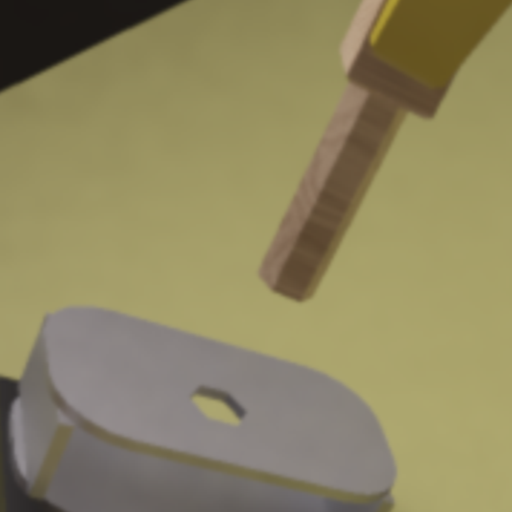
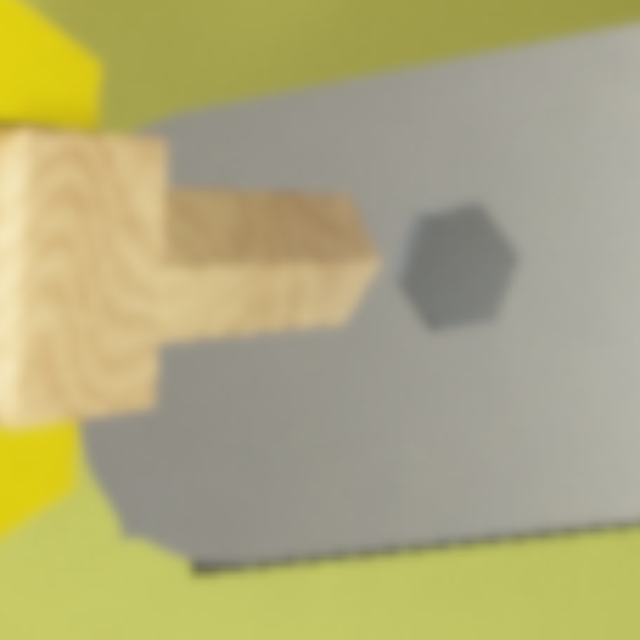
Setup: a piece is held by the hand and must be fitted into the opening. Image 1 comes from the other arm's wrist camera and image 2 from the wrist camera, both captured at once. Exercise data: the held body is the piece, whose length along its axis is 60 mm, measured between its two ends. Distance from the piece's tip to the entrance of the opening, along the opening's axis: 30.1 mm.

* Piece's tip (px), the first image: [285, 285]
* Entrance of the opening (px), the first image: [218, 404]
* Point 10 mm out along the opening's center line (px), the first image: [238, 366]
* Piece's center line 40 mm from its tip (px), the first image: [380, 93]
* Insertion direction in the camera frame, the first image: [-0.44, 0.70, 0.56]
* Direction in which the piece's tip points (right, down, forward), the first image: [-0.44, 0.73, 0.52]
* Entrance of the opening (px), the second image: [455, 266]
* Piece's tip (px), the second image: [312, 256]
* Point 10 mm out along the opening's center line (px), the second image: [415, 263]
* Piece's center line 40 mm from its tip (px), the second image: [59, 264]
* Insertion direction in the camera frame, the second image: [0.38, 0.02, 0.92]
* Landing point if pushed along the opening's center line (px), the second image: [444, 268]
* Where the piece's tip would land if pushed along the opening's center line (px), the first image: [223, 406]
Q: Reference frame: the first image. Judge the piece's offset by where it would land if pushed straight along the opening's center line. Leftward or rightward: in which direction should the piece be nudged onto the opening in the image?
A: Leftward
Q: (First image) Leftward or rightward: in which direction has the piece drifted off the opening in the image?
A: Rightward
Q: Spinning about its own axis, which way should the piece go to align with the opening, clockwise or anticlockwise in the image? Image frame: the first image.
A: It should go anticlockwise.
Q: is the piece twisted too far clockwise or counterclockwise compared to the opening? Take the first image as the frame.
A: clockwise
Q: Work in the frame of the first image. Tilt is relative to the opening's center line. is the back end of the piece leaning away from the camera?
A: yes
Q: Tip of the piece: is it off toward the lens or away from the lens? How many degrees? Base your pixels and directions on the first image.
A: Toward the lens, 3°
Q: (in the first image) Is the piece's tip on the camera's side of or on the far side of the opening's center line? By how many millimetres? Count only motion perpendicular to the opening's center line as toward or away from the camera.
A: 0 mm
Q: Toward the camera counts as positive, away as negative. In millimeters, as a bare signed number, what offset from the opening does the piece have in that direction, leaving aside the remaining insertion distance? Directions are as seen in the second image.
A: -1
